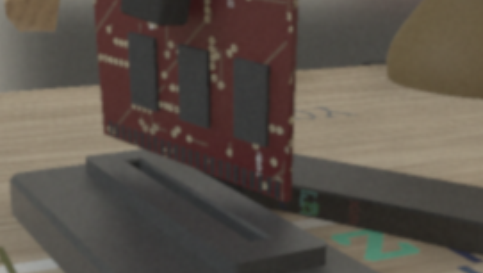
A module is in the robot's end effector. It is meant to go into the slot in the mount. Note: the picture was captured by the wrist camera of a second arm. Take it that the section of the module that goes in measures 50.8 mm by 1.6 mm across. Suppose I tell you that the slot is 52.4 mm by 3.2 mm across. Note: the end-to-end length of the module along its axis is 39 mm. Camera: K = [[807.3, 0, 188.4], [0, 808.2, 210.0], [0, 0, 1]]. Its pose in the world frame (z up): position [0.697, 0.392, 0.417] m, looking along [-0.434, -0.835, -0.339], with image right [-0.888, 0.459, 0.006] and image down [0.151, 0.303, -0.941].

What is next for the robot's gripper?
Swing the module's rear end 7° away from the viewer, pivoting on its lower end. Roll it 18° clockwise, as seen from its rear end. Shift the module 8 mm toward the viewer. Then push it straight in.

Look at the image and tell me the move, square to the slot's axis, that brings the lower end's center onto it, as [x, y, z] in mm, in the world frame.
[3.9, 7.3, 0.0]

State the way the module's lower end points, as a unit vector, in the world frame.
[-0.08, -0.10, -0.99]

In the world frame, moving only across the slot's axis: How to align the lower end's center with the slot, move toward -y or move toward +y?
+y

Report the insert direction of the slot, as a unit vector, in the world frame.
[0.00, 0.00, -1.00]
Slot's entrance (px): x=188, y=193
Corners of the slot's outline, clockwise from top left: x=126, y=160, x=140, y=158, x=268, y=237, x=251, y=240
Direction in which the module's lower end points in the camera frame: [0.02, 0.89, 0.45]
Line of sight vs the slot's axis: 71°
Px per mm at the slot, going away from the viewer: 1.7
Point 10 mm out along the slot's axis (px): x=188, y=143
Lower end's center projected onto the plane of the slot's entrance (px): x=188, y=180
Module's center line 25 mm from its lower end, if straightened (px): x=189, y=38
